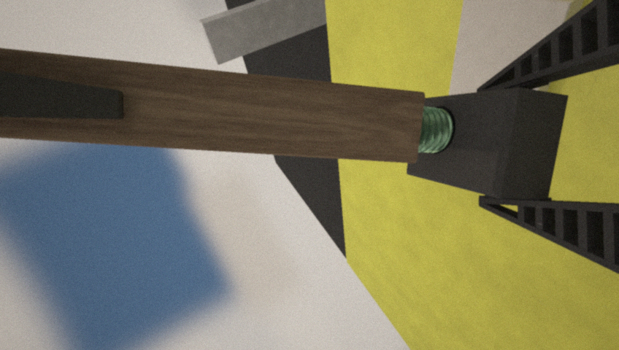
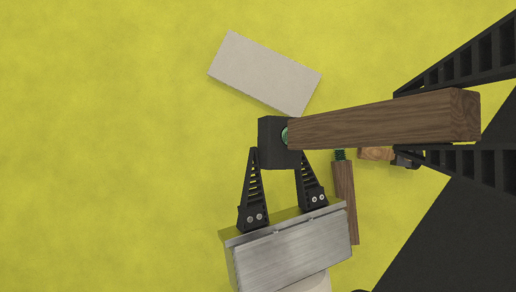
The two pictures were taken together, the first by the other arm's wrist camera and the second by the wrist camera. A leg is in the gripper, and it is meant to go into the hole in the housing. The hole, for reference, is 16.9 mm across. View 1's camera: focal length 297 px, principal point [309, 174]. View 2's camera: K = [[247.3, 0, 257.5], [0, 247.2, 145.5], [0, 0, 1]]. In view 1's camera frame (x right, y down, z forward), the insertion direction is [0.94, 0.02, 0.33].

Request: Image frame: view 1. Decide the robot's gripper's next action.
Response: It's lined up and straight, so push it straight in.
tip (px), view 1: [436, 130]
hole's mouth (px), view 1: [436, 130]
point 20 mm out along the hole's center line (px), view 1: [388, 126]
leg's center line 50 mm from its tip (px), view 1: [303, 119]
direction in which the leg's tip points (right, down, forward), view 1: [0.94, 0.02, 0.33]
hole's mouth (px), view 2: [289, 136]
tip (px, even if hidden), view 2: [289, 136]
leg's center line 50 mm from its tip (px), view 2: [331, 131]
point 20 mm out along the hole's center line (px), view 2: [303, 134]
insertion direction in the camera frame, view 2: [-0.39, 0.02, 0.92]
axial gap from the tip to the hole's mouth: 0.0002 m
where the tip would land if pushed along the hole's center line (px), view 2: [289, 136]
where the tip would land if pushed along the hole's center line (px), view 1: [437, 130]
